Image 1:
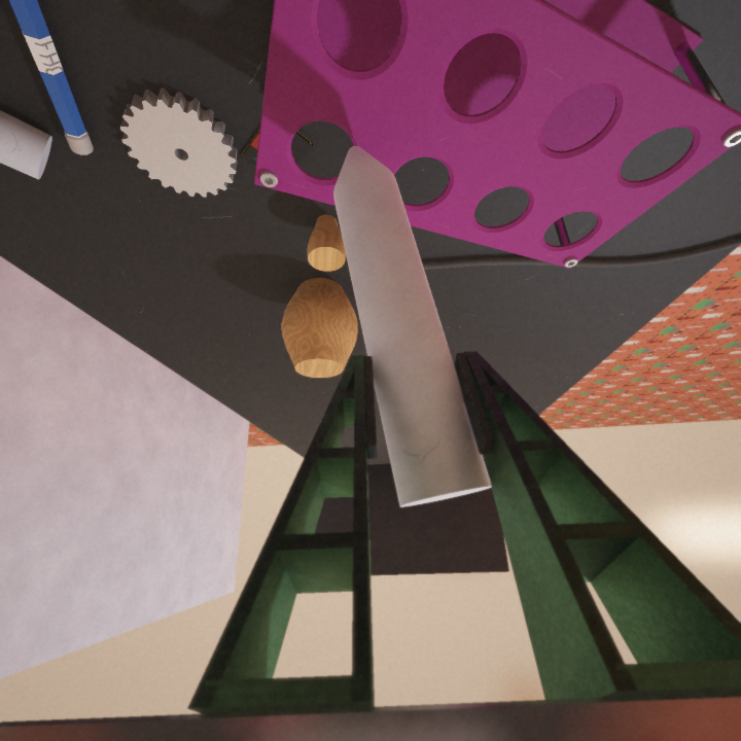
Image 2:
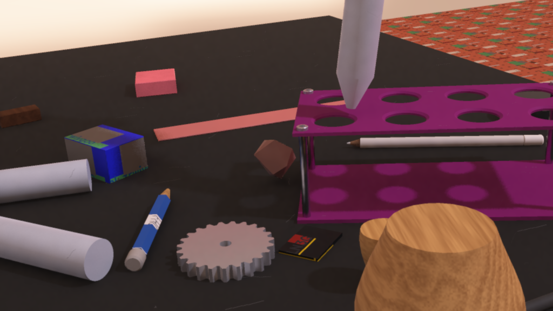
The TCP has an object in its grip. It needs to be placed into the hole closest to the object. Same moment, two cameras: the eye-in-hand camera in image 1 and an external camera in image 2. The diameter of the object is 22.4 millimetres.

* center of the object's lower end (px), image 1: [355, 153]
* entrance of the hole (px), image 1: [323, 155]
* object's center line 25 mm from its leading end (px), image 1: [368, 202]
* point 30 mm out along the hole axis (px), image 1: [322, 214]
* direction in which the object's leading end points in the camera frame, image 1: [-0.19, -0.90, 0.38]
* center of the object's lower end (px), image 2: [350, 107]
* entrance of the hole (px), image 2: [334, 119]
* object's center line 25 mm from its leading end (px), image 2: [356, 66]
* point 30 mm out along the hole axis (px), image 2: [332, 70]
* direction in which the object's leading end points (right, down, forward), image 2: [-0.09, 0.95, 0.31]
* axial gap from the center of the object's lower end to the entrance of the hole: 4.4 mm
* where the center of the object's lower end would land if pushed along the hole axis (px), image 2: [351, 114]
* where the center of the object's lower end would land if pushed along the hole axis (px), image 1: [354, 145]
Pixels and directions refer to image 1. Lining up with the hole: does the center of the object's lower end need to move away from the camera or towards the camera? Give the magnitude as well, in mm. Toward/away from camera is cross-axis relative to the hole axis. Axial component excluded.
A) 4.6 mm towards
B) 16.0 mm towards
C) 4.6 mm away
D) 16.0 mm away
C
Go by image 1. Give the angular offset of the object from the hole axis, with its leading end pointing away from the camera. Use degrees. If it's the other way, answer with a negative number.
1
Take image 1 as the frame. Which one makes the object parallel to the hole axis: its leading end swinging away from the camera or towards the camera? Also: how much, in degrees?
towards, 1°
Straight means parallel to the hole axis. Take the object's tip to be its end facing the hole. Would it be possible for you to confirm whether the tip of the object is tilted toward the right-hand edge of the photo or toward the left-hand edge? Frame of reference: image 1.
It is tilted toward the left-hand edge.
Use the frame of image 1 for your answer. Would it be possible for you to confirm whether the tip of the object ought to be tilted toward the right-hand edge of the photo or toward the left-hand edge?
It ought to be tilted toward the right-hand edge.
